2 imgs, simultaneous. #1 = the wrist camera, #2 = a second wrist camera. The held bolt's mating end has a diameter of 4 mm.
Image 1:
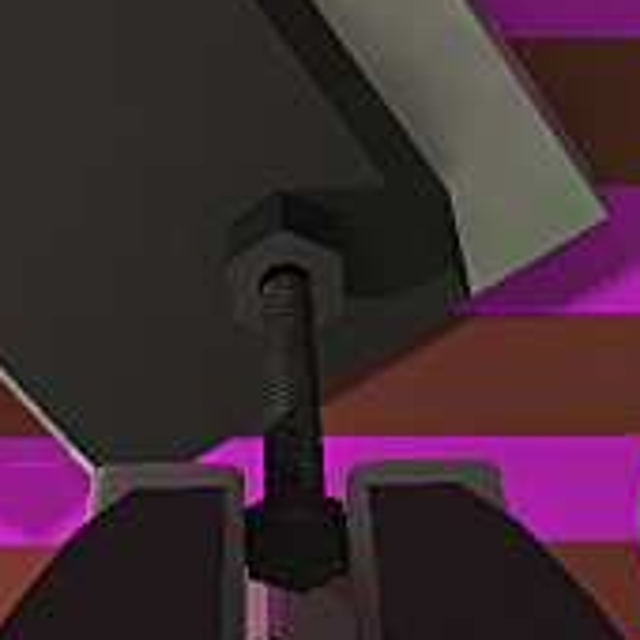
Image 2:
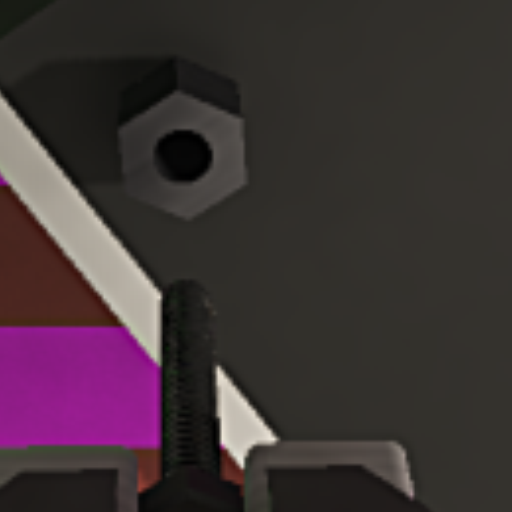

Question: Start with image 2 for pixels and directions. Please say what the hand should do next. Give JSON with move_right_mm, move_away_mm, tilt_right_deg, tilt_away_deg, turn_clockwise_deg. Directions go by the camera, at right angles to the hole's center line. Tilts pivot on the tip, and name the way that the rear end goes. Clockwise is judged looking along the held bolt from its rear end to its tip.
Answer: {"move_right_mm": 0.1, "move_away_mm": -6.1, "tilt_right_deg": 0, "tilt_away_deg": 2, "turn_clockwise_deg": 0}
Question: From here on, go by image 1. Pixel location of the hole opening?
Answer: [286, 287]
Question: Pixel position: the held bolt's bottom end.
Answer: [287, 296]
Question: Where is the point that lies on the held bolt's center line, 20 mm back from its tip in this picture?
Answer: [293, 452]
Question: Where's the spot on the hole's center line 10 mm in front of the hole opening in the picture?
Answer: [288, 349]
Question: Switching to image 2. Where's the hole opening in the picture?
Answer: [182, 156]
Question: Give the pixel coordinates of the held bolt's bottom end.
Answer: [186, 301]
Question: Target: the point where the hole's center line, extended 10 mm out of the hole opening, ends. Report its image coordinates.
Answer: [184, 213]
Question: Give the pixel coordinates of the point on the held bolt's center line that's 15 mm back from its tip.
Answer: [189, 405]
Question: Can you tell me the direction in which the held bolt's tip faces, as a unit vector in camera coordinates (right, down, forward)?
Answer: [0.00, -0.48, 0.88]
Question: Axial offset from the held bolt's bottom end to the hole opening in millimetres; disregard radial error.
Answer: 12 mm
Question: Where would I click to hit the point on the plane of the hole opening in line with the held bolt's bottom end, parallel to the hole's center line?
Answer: [184, 227]
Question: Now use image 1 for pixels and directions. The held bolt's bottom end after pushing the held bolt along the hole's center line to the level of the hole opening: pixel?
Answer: [285, 222]
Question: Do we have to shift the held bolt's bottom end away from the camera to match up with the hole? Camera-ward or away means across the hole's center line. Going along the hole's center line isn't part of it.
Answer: yes
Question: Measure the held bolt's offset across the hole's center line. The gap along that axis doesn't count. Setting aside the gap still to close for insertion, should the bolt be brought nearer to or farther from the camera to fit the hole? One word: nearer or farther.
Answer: farther
